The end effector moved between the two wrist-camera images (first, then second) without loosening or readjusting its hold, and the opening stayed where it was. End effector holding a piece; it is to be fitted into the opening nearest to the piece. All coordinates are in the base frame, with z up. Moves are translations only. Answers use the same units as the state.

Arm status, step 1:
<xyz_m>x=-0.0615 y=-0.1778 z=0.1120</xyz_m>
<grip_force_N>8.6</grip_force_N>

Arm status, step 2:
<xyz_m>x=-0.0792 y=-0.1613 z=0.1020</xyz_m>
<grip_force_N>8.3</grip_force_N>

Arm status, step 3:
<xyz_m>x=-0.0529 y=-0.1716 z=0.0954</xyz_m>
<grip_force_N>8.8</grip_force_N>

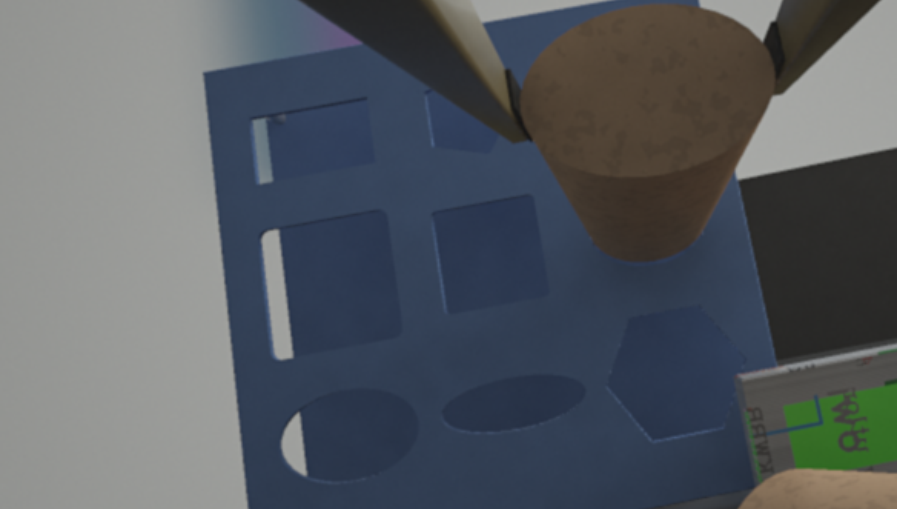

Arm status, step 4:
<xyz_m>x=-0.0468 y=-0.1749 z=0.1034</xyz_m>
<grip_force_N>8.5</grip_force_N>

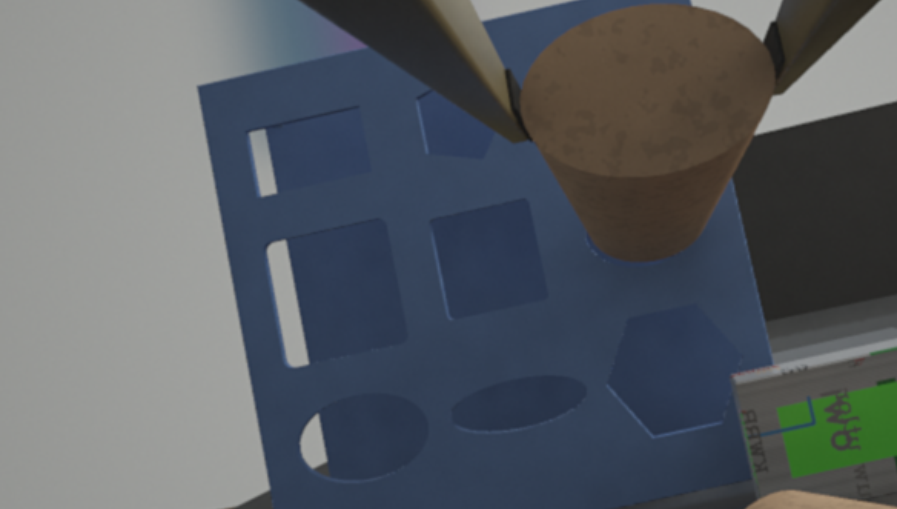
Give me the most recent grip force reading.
8.5 N

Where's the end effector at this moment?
x=-0.0468 y=-0.1749 z=0.1034
